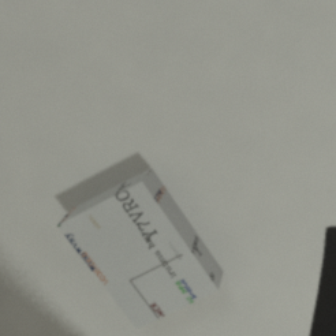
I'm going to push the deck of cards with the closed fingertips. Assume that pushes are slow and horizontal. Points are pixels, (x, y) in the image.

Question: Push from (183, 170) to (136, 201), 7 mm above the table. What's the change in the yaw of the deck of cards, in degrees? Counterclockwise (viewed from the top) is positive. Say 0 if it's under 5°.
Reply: 21
